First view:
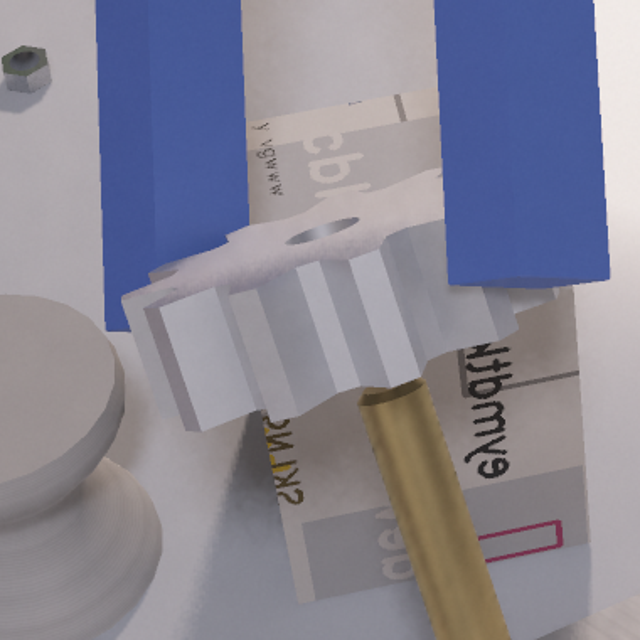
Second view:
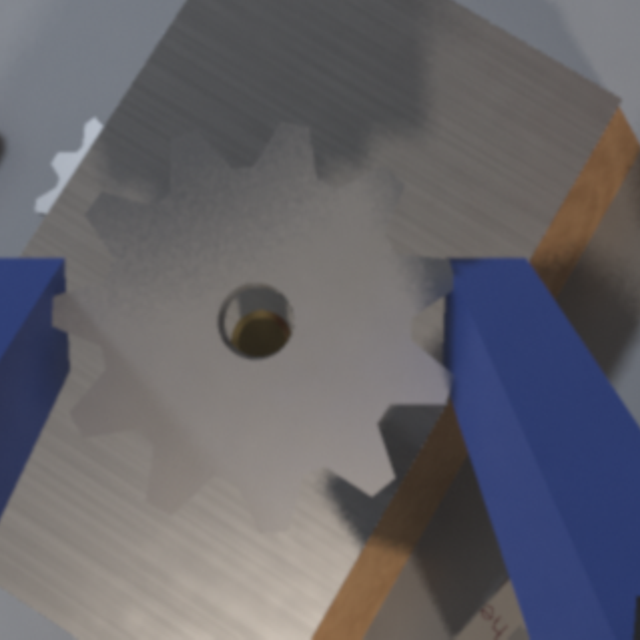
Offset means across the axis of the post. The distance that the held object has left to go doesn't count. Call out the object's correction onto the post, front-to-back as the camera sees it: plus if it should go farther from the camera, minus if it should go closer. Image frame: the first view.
+2.2 mm

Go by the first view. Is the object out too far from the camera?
No

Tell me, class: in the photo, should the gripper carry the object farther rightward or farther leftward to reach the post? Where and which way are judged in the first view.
It should carry it farther rightward.

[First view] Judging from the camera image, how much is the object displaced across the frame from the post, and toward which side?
2.0 mm toward the left

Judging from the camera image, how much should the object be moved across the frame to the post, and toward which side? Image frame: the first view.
2.0 mm toward the right
